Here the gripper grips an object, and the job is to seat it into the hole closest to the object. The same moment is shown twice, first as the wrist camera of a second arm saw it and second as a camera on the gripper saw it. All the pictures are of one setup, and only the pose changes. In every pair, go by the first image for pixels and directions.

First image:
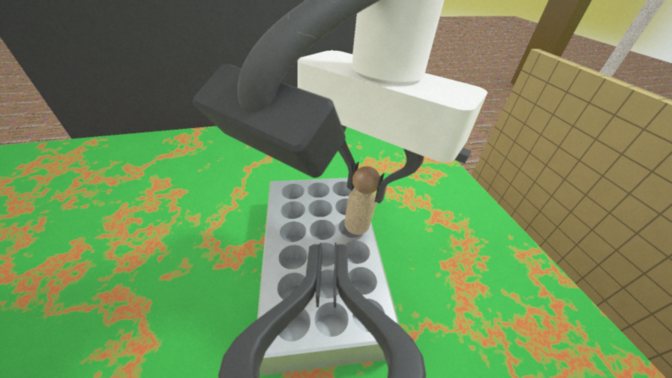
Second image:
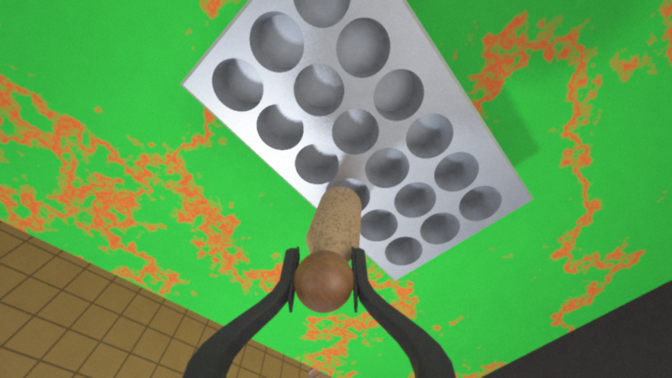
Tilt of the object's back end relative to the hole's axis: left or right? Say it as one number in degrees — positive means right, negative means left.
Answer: 2.4
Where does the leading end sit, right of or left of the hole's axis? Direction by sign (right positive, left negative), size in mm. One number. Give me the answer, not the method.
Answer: 5.5
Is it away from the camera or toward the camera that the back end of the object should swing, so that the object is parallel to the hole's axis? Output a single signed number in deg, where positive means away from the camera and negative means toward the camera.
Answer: 9.0
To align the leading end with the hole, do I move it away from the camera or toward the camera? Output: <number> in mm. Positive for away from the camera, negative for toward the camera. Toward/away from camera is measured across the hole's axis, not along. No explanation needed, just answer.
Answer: 2.0
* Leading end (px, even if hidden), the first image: [357, 223]
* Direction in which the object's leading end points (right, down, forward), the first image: [-0.06, 0.63, 0.78]

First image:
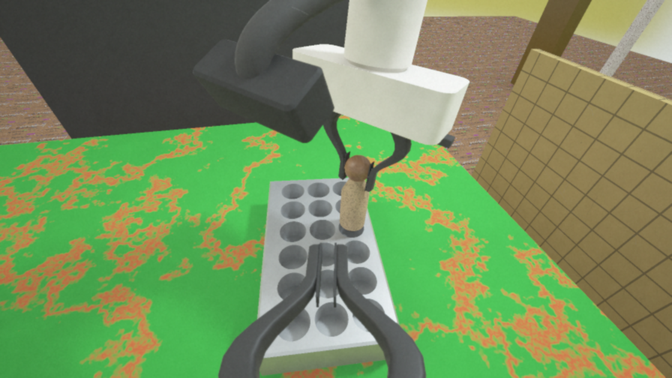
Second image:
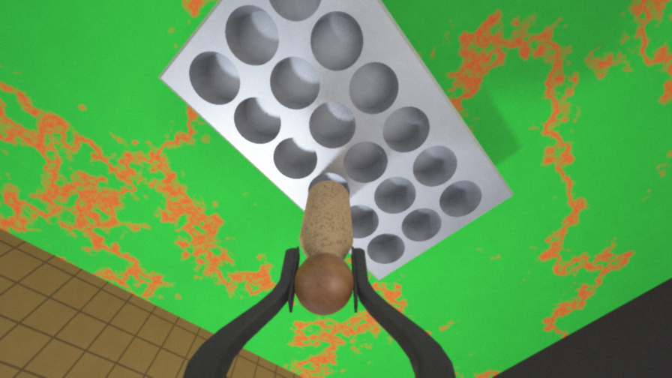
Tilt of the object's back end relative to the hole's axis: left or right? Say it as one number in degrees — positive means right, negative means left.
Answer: 0.0
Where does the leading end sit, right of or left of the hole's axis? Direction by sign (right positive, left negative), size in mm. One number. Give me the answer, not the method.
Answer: 0.0
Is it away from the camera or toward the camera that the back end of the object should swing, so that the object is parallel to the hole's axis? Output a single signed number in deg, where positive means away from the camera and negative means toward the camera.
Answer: 0.0
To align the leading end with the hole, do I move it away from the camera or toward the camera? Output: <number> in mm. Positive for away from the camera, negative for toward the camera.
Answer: 0.0
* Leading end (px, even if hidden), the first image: [352, 221]
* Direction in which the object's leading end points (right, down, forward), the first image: [-0.04, 0.74, 0.67]
